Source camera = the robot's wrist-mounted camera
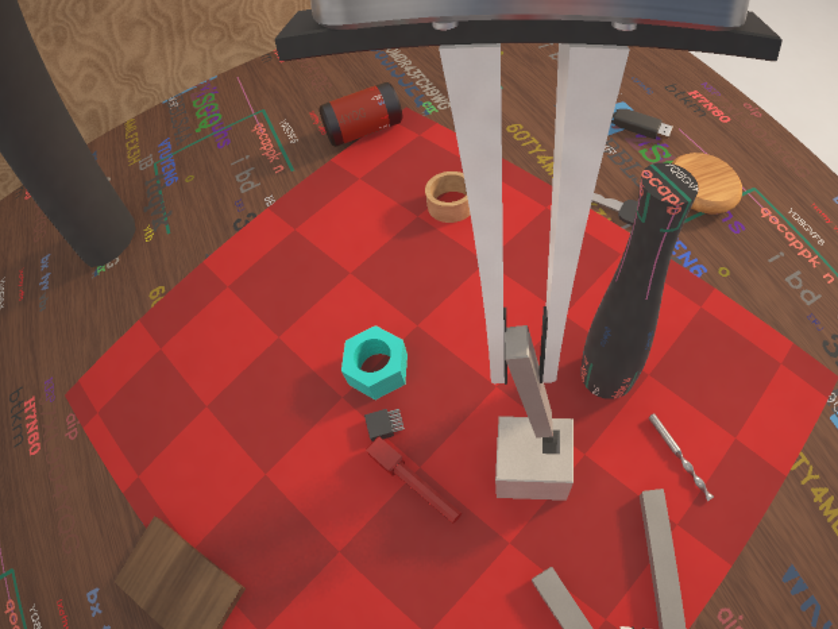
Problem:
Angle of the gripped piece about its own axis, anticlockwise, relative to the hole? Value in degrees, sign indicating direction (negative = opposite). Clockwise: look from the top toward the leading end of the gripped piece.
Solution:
4
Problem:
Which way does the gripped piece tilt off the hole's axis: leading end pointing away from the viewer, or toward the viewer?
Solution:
away
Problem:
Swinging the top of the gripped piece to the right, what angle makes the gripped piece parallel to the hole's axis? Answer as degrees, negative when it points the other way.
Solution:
9
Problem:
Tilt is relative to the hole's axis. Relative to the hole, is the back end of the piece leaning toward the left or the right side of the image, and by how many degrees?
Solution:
Toward the left side, 9 degrees
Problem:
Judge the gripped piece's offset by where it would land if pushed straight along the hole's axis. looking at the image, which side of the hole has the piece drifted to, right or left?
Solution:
left
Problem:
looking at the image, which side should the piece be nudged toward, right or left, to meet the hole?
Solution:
right
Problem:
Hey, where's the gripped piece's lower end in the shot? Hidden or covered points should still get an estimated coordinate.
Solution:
(544, 425)
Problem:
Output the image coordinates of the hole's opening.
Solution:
(551, 441)
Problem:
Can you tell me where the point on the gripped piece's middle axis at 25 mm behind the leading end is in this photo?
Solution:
(537, 404)
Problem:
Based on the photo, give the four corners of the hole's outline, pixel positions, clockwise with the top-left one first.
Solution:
(542, 429), (560, 430), (559, 454), (542, 453)
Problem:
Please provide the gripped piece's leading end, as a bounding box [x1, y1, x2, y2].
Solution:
[536, 413, 552, 437]
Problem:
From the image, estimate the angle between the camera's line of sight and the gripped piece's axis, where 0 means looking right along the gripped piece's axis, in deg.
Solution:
20°
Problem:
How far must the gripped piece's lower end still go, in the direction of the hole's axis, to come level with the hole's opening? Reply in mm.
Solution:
18.6 mm
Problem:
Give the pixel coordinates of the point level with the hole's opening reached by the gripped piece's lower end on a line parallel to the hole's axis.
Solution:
(541, 440)
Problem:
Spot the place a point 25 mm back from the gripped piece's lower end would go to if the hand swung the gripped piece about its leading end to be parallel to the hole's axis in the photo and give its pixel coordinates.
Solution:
(547, 401)
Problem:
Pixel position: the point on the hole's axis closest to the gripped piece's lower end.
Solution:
(554, 427)
